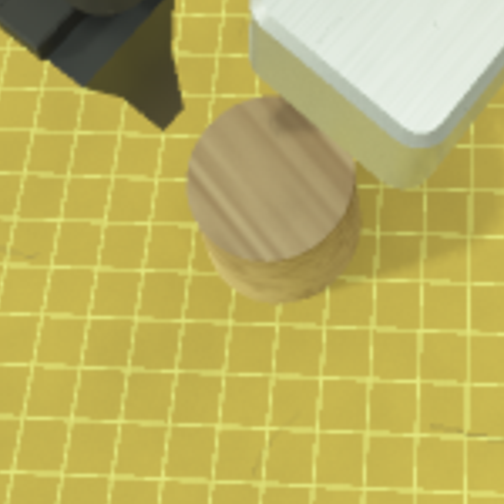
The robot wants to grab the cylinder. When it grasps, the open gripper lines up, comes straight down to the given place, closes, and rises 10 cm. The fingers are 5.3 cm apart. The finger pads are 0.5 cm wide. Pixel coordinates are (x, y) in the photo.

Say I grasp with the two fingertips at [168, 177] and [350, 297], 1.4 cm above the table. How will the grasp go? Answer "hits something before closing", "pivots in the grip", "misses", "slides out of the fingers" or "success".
success
